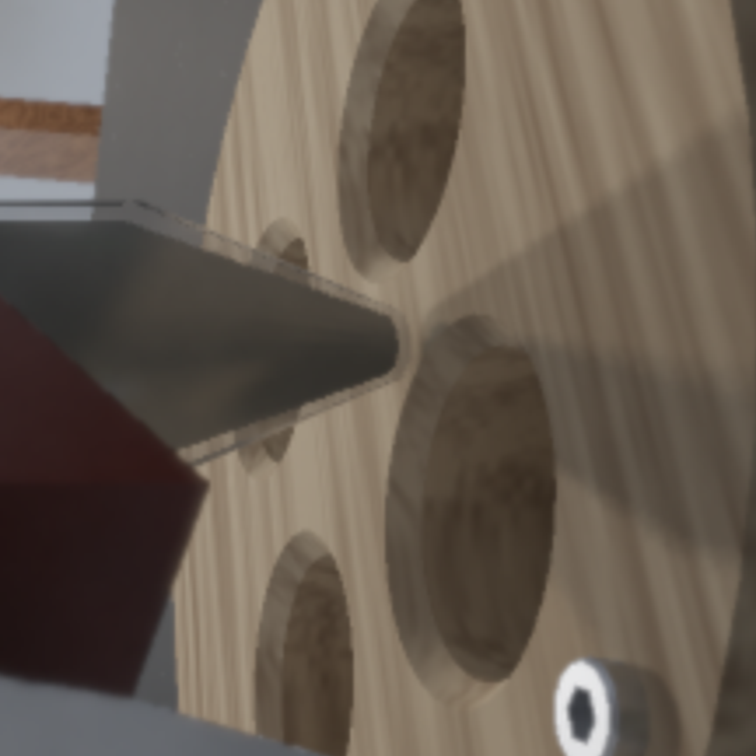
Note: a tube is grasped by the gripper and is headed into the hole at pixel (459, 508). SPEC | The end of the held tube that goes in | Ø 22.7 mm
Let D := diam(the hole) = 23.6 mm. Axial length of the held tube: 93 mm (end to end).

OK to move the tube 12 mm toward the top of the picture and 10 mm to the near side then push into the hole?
No. That move goes the wrong way. Tilt the tube's tail end 5.8° toward the top of the picture and 6.7° to the far side, pivoting on its leading end. Move the tube 12 mm toward the bottom of the picture and 10 mm to the near side. Then guide it straight in.

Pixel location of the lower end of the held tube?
(393, 344)

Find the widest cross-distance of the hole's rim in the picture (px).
337 px

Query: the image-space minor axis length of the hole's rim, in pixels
144 px

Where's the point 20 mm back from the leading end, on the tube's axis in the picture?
(136, 344)

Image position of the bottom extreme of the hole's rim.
(445, 675)

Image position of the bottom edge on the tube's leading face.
(393, 380)

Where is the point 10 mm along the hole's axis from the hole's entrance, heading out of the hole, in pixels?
(311, 492)

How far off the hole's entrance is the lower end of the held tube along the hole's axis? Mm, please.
2 mm

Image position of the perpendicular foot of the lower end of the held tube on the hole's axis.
(434, 505)

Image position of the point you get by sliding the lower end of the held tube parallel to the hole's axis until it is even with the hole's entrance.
(415, 346)
